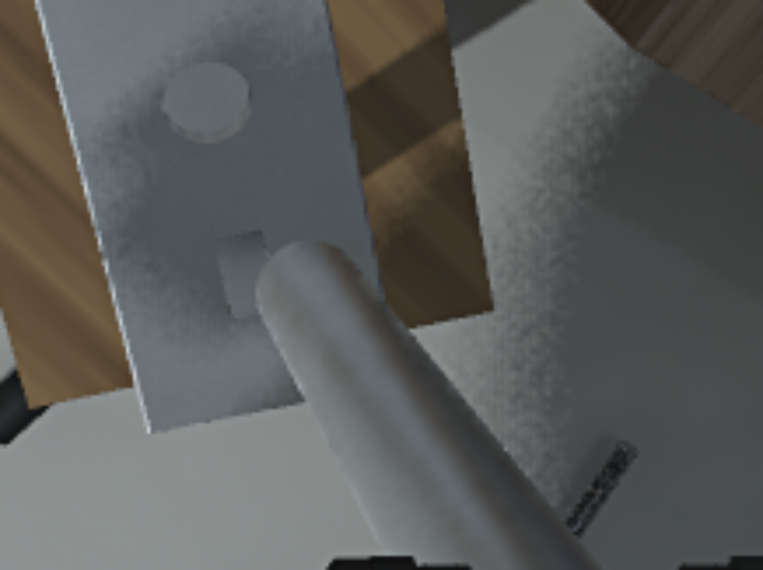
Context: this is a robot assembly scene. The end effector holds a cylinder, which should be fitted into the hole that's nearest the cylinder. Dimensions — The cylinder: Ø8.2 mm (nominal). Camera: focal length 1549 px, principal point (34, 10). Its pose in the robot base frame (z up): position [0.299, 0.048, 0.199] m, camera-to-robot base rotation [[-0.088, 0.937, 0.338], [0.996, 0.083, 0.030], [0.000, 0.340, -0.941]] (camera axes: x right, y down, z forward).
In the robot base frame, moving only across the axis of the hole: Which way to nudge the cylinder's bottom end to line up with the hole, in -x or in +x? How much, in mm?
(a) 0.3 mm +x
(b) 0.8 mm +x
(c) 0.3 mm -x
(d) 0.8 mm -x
b

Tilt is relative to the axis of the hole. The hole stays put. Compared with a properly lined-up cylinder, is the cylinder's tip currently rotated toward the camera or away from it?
The tip is rotated 13.0° away from the camera.

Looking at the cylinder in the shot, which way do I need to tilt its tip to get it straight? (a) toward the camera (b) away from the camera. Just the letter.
a

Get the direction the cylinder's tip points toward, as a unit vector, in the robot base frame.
[0.24, 0.01, -0.97]

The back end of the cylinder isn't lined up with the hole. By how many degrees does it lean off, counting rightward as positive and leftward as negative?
+4.7°

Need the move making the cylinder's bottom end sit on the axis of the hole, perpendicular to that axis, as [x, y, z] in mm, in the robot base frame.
[0.8, -3.7, 0.0]

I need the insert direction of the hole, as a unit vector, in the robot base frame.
[0.00, 0.00, -1.00]
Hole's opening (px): (207, 103)
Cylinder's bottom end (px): (308, 291)
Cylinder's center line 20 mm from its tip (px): (367, 380)
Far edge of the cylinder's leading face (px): (324, 340)
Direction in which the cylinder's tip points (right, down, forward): [-0.01, -0.11, 0.99]
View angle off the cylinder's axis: 19.4°
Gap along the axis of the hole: 37.7 mm
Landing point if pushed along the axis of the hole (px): (245, 98)
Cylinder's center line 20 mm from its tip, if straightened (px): (360, 448)
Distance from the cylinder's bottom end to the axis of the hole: 3.8 mm
